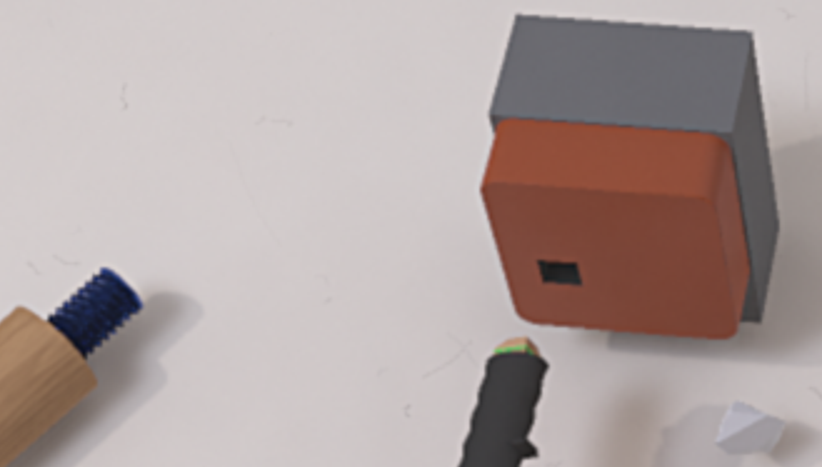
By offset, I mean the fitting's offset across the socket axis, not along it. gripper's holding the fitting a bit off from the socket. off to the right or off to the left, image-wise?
to the left
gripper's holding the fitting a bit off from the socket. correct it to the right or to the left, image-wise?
to the right
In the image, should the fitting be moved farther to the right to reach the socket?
Yes
